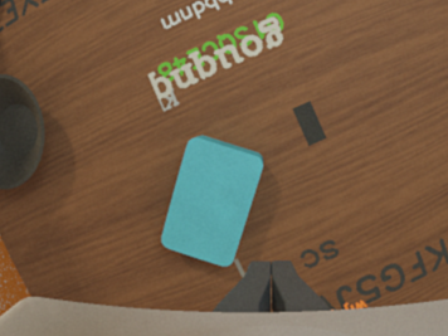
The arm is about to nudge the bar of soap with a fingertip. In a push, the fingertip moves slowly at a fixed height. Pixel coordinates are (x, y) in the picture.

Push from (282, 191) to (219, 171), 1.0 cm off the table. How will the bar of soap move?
It slides, and turns counterclockwise by about 35° (seen from above).
